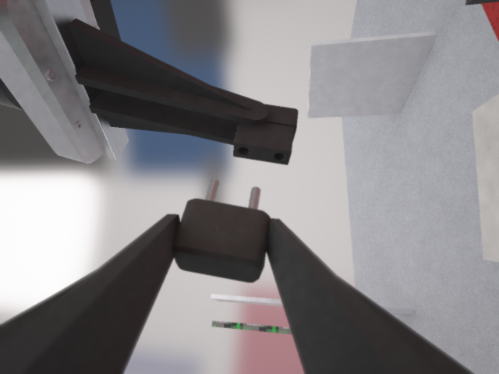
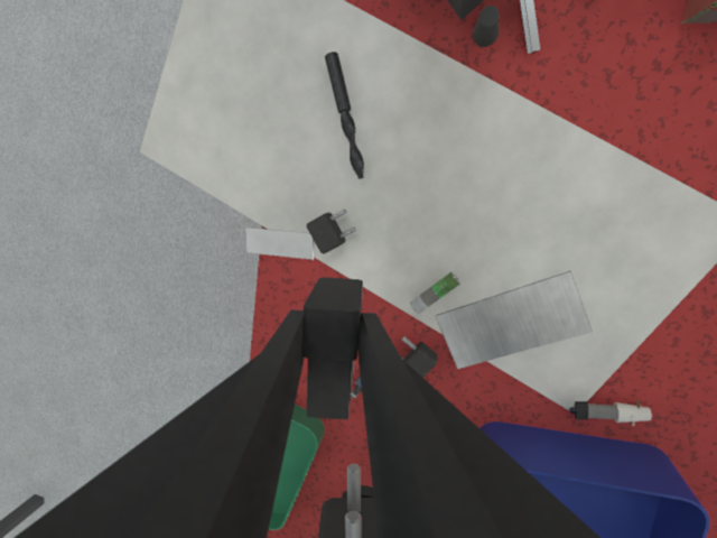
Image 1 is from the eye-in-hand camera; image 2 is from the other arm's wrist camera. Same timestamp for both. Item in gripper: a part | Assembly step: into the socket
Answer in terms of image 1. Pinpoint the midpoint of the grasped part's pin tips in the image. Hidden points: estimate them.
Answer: x=235, y=185
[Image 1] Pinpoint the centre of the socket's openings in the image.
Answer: x=261, y=154
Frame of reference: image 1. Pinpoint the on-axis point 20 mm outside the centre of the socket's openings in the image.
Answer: x=256, y=185
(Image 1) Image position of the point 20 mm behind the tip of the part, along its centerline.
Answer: x=227, y=223
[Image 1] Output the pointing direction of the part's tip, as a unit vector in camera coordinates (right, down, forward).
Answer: [0.15, -0.80, 0.58]
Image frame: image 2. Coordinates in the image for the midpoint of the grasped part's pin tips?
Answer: x=353, y=489
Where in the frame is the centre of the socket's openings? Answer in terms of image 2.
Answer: x=332, y=389
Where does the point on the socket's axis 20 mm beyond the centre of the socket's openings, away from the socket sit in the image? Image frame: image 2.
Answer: x=330, y=446
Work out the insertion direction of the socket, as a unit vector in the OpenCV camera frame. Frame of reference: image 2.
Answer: [0.05, -0.97, -0.23]
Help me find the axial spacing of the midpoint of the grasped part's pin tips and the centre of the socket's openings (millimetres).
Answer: 27.3
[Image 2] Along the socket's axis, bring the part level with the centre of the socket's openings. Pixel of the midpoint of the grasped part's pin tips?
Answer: x=358, y=407
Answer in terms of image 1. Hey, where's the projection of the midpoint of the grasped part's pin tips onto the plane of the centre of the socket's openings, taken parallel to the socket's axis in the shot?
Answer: x=245, y=141
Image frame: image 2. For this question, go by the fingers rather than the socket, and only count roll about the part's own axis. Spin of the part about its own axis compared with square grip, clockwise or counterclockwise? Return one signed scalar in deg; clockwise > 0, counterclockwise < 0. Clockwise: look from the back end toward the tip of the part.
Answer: 0
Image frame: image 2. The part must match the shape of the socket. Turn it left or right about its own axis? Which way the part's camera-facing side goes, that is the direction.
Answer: left
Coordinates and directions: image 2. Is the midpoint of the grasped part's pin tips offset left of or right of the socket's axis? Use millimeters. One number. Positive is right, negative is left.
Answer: 7.8
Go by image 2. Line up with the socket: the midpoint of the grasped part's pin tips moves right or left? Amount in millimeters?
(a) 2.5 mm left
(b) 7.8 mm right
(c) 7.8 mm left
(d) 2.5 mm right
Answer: c
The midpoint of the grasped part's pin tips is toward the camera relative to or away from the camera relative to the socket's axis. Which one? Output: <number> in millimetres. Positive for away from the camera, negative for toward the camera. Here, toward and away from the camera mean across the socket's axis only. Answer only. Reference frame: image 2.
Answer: -9.4
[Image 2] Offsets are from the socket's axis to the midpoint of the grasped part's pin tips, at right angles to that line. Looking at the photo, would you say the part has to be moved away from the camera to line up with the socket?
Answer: Yes
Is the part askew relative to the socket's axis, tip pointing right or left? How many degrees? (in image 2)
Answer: 3° left
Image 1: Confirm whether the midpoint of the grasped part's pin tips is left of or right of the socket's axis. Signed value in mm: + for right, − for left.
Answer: -9.5
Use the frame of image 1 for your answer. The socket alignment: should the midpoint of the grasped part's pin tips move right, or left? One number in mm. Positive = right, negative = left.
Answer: 9.5
